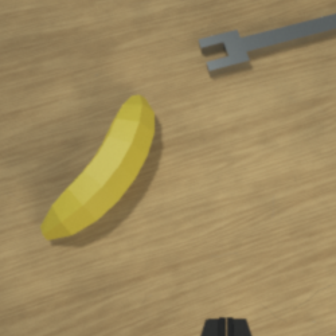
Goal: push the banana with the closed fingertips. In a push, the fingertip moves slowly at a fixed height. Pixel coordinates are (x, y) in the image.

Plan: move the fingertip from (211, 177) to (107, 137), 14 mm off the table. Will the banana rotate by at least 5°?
Yes.
